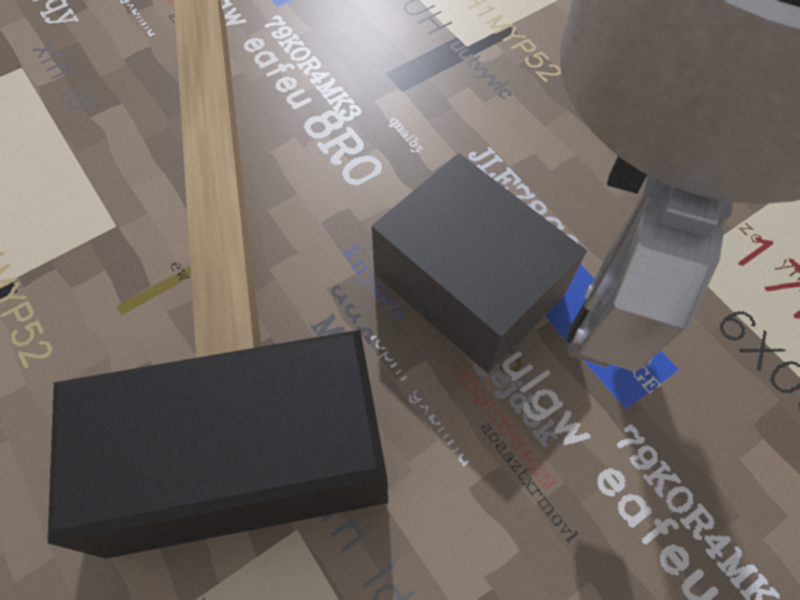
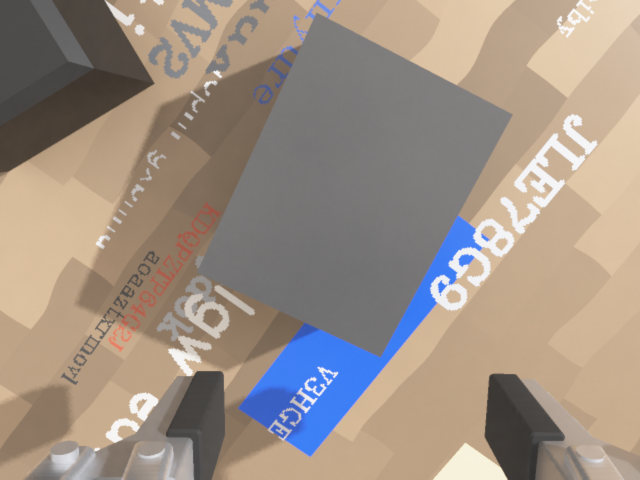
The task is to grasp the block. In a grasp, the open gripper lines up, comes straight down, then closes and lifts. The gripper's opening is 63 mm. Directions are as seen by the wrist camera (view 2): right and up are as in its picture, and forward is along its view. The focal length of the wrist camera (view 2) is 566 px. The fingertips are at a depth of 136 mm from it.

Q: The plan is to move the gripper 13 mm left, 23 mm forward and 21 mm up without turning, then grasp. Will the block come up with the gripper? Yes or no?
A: No

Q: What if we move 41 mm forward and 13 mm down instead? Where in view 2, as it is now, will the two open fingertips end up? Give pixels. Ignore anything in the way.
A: (246, 408) and (447, 410)

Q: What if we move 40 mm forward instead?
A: (246, 366) and (448, 368)
